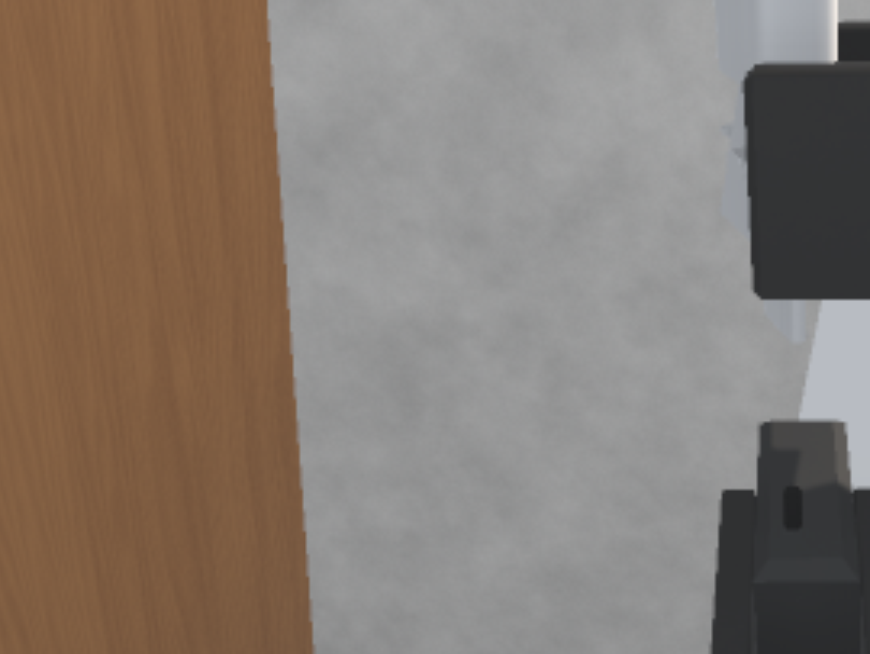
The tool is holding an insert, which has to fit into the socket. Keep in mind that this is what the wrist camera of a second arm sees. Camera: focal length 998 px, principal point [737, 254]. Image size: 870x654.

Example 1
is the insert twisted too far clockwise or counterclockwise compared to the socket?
counterclockwise
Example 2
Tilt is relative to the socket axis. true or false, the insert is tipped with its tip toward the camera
false
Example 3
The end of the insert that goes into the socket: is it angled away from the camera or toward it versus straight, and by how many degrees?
Away from the camera, 3°
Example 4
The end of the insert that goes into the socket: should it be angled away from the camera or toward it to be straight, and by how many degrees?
Toward the camera, 3°
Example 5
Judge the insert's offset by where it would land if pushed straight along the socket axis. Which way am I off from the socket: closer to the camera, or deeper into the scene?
Closer to the camera.
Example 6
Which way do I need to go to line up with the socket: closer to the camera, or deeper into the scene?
Deeper into the scene.
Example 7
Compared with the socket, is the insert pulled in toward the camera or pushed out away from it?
Pulled in
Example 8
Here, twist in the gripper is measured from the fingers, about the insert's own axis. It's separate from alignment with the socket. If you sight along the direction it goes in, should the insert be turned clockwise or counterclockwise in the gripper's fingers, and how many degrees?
Clockwise, 31 degrees
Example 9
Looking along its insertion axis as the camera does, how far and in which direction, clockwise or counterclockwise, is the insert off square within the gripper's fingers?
It's 31° counterclockwise off square in the fingers.
